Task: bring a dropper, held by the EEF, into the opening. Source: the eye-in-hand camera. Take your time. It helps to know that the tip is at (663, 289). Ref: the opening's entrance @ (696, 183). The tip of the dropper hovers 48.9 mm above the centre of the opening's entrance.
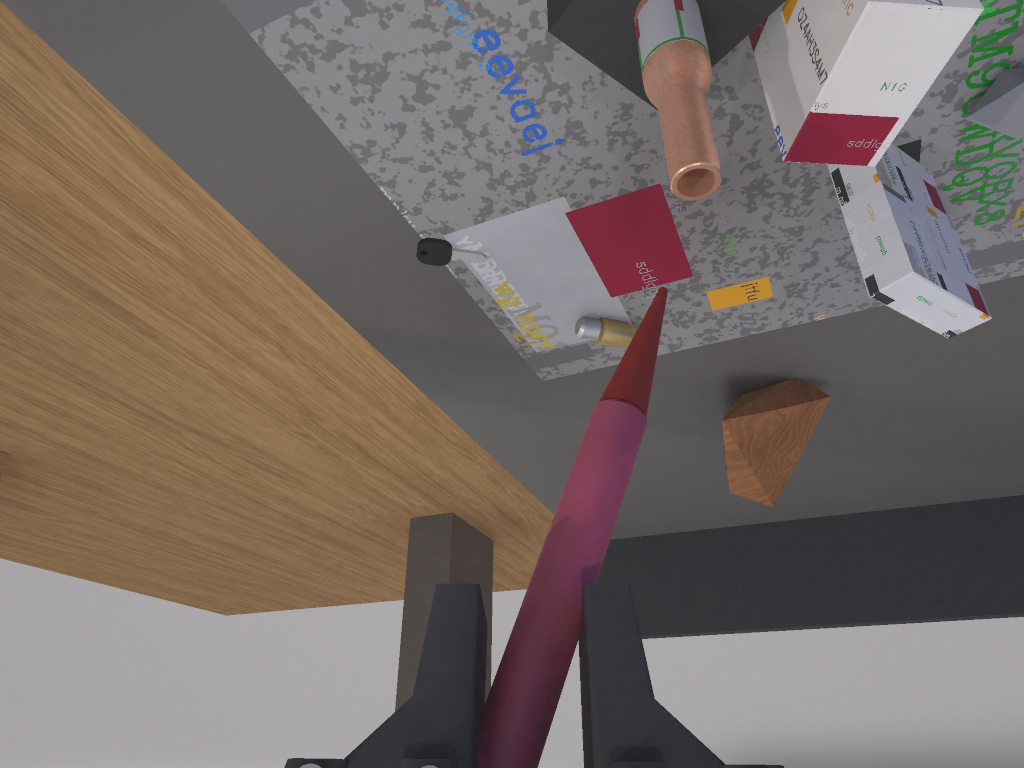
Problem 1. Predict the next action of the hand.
Swing the dropper's rear end 20 deg right and 7 deg farther from the camera, pivoting on its tip. Shift the dropper 11.2 mm right and 21.5 mm farther from the camera. Then slide it straight in.
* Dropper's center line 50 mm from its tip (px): (591, 498)
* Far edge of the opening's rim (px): (697, 196)
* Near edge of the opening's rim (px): (694, 169)
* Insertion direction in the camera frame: [0.00, -0.87, 0.49]
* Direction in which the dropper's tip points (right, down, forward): [0.36, -0.81, 0.47]
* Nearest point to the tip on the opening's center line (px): (723, 334)
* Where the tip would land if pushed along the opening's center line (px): (642, 131)
